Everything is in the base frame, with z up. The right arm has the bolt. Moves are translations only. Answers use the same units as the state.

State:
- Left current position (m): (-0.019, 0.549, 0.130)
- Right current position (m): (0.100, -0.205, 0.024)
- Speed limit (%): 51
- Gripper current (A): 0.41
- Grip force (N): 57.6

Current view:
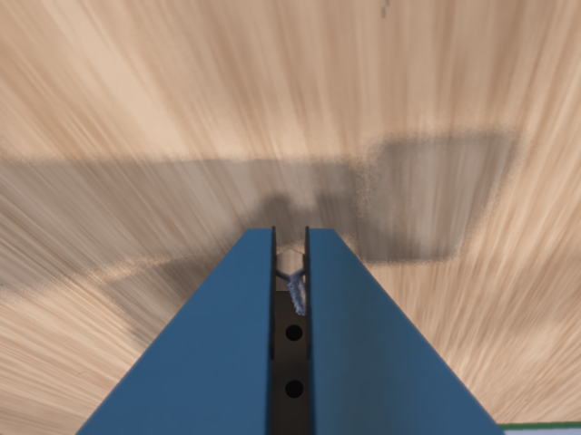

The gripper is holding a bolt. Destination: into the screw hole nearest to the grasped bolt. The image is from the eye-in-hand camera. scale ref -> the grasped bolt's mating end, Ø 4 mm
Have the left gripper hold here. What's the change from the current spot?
(0.000, 0.000, 0.000)
